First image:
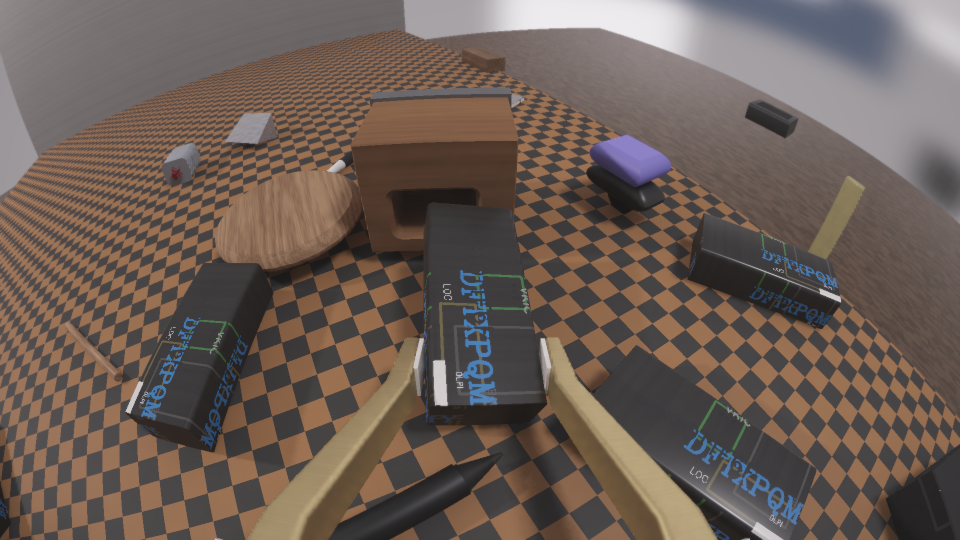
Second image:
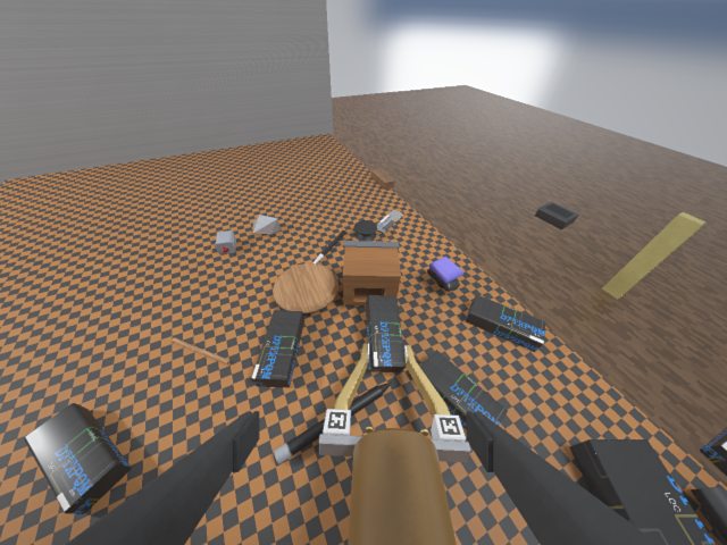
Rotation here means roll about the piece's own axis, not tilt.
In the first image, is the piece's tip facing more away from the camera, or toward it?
away
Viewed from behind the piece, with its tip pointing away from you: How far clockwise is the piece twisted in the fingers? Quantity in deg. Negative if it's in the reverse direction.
12
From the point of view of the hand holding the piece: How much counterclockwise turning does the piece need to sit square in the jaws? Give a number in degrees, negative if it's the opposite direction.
12
